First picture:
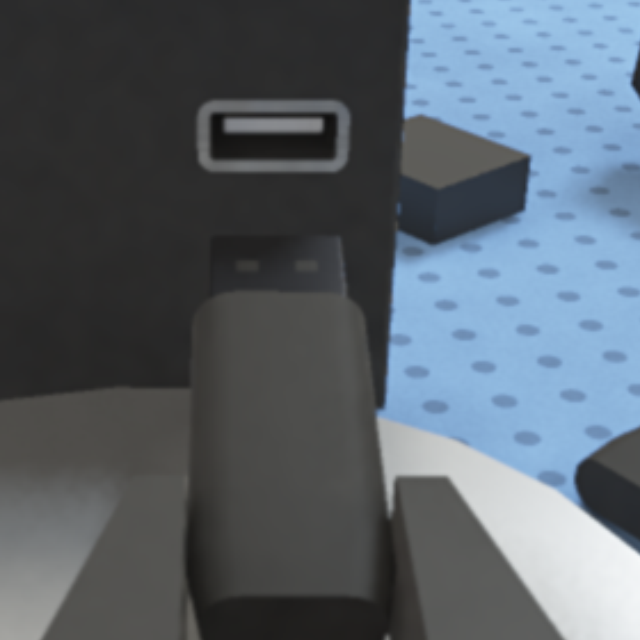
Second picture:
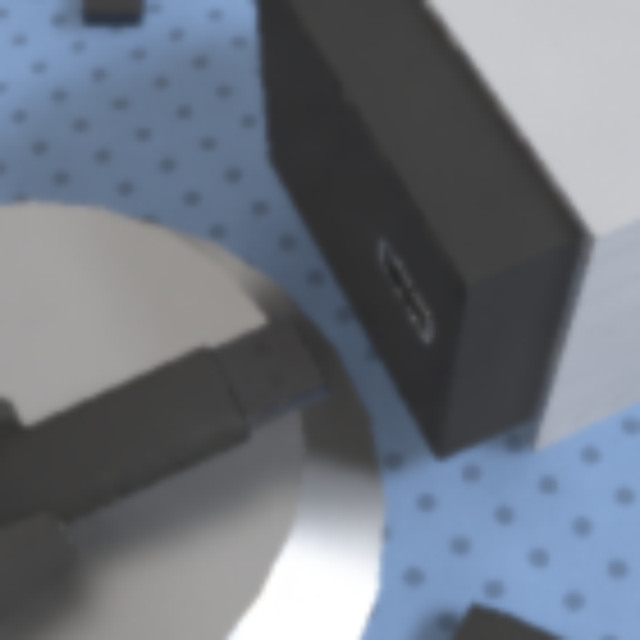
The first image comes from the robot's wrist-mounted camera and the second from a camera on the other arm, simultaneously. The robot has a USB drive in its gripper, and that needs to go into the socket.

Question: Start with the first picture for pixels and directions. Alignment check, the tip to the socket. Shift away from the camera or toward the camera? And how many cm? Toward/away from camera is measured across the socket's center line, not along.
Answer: Toward, 0.63 cm

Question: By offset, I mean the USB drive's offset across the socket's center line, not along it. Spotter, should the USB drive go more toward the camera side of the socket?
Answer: Yes

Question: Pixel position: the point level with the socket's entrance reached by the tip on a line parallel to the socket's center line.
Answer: (271, 195)

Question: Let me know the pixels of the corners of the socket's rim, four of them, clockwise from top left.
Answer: (208, 111), (338, 111), (336, 161), (209, 161)

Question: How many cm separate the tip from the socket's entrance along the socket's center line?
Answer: 1.42 cm

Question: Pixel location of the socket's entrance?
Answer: (273, 136)

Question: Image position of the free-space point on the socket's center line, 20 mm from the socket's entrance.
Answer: (279, 219)

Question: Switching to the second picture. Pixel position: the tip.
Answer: (309, 353)

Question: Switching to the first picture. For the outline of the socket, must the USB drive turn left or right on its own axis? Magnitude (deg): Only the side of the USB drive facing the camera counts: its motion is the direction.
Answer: 0.0°

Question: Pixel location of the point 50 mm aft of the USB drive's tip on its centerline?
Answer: (293, 629)

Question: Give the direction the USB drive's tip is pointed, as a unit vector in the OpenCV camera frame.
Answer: [0.00, -0.60, 0.80]

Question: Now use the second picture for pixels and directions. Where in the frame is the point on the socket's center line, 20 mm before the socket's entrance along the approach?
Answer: (268, 349)

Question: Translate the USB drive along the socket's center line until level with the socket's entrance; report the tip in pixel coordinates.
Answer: (403, 313)

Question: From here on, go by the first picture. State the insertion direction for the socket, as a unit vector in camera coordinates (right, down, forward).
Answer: [0.00, -0.53, 0.85]

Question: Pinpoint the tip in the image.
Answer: (275, 255)

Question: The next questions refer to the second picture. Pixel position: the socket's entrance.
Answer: (405, 291)

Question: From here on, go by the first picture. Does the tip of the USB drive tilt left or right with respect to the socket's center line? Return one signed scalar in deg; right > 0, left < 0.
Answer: +0.5

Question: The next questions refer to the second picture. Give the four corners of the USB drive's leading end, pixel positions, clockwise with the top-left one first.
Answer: (289, 311), (327, 382), (330, 396), (293, 325)

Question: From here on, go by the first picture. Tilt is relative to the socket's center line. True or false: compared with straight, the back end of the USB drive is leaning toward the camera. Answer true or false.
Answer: false

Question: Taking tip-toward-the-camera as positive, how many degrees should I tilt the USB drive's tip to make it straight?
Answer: -4.9 degrees

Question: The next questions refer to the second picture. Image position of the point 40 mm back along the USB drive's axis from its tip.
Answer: (40, 477)

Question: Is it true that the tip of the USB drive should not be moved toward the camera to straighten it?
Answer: Yes

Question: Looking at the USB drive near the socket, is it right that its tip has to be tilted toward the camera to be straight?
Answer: No

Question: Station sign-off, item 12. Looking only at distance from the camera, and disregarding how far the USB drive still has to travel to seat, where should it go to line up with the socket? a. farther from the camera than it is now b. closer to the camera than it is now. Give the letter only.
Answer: b
